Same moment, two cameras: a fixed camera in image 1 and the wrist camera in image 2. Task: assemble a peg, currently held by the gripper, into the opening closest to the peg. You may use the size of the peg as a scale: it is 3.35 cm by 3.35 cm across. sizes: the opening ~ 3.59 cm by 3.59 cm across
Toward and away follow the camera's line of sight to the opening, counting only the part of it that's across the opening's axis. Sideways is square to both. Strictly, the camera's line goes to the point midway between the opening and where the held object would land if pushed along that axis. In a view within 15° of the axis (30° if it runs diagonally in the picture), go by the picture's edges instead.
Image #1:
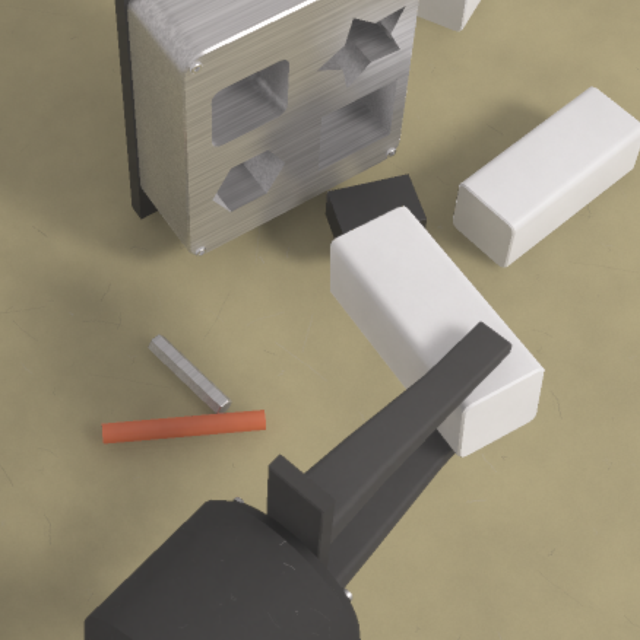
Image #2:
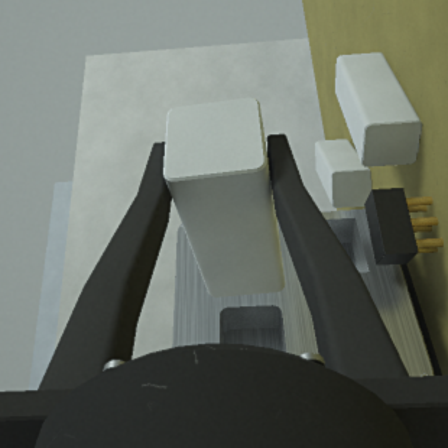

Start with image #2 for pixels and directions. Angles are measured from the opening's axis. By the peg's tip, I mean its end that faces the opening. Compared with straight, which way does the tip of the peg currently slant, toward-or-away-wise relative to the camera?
Away from the camera
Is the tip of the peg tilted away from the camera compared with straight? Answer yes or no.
yes
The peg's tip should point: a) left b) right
a
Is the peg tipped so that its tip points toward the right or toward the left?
Its tip points toward the right.
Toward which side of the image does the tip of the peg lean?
Right
